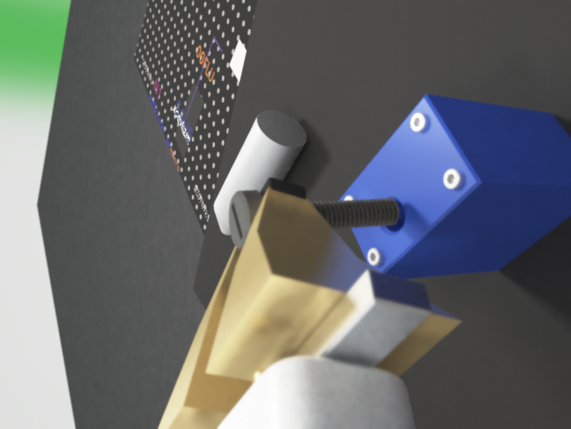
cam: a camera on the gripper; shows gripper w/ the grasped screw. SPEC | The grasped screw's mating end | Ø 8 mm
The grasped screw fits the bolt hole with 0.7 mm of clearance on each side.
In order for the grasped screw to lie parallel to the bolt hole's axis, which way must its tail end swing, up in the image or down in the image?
up
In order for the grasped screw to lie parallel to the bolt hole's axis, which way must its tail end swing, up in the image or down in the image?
up
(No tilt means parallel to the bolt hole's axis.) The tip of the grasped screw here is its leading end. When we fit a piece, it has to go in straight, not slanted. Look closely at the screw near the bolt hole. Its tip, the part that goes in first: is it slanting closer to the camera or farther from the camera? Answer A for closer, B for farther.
A
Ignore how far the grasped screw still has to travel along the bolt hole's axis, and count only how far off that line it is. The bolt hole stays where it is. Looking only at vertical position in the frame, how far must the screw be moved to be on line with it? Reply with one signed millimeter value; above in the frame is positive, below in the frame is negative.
-1 mm
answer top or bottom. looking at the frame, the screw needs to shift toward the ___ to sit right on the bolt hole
bottom
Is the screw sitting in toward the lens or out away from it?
in
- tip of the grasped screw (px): (392, 211)
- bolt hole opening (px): (391, 216)
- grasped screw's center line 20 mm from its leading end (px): (329, 215)
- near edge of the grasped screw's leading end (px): (399, 211)
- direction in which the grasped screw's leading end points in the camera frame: [0.92, -0.05, 0.40]
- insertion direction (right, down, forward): [0.84, -0.01, 0.54]
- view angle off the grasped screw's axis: 56°
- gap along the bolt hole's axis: 3 mm
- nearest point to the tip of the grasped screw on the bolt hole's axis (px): (383, 216)
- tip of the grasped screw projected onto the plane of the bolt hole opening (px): (400, 211)
